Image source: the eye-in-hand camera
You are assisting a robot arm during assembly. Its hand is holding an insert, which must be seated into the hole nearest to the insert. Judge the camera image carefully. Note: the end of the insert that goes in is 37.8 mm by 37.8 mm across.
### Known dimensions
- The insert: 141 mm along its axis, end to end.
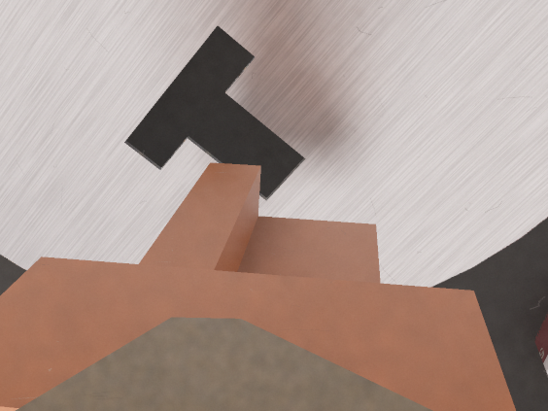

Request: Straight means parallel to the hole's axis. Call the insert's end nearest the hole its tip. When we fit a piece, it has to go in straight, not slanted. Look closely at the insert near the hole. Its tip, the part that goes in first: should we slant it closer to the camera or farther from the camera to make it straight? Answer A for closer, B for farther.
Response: A
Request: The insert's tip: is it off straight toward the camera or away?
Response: Away, by 10°.
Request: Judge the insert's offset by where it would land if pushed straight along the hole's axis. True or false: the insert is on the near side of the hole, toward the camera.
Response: False
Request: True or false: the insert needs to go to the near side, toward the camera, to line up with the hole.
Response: True
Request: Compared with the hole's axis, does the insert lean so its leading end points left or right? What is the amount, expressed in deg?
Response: 4 degrees right
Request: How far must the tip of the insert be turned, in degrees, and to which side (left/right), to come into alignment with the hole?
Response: 4 degrees, left
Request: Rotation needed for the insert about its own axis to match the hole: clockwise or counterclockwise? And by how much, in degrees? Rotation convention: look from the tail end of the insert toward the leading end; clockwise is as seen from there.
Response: 38 degrees clockwise
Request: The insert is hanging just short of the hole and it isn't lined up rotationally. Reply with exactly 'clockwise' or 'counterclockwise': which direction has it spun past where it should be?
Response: counterclockwise
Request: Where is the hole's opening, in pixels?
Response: [228, 134]
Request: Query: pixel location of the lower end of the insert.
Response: [289, 250]
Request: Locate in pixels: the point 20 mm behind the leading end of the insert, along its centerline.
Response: [282, 277]
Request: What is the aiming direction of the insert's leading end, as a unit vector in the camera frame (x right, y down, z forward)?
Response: [0.15, -0.37, 0.92]
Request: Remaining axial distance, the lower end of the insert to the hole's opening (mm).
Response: 34.6 mm
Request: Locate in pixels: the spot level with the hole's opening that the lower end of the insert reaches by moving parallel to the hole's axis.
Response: [290, 189]
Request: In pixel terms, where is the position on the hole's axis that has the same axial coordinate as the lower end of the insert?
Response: [218, 188]
